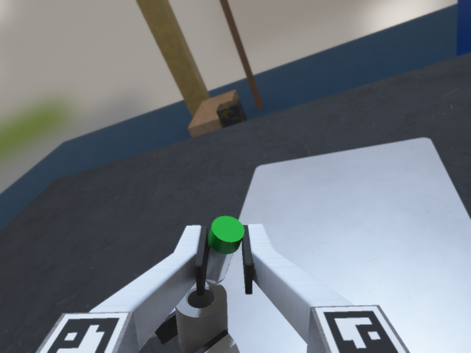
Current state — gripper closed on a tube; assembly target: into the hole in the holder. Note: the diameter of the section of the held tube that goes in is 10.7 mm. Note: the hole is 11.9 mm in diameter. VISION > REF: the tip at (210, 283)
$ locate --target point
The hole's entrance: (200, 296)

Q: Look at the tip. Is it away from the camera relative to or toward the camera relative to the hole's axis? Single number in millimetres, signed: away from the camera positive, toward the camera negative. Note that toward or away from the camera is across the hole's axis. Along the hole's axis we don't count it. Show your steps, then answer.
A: Tip at (210, 283), hole at (200, 296)
Gap along the axis ≈ 1.3 mm
Pushed straight in, it lands at (210, 286)
Its miss has a component of 9.6 px away from the camera
Scale that way ≈ 1.55 px/mm
Offset = 9.6 / 1.55 = 6.2 mm
Answer: 6.2
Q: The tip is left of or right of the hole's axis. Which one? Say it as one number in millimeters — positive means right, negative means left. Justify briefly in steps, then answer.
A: Tip at (210, 283), hole at (200, 296)
Gap along the axis ≈ 1.3 mm
Pushed straight in, it lands at (210, 286)
Its miss has a component of 10.2 px right
Scale that way ≈ 2.21 px/mm
Offset = 10.2 / 2.21 = 4.6 mm
Answer: 4.6
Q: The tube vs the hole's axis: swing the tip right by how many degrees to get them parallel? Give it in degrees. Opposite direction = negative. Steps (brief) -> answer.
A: Tip at (210, 283)
30 mm back along its center line: (223, 244)
If it were straight, that would be at (207, 227)
The difference has a component of 13.9 px right
At about 2.41 px/mm, that's 13.9 / 2.41 = 5.8 mm
Its back end leans asin(5.8 / 30) = 11° that way, so its tip points left
Answer: 11
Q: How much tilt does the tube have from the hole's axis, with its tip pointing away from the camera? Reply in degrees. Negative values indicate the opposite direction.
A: 20
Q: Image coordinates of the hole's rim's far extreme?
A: (200, 287)
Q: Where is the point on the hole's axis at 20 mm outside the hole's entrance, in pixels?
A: (198, 259)
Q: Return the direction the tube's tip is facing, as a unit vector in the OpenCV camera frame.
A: [-0.22, 0.76, 0.61]
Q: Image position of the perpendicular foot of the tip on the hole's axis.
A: (200, 294)
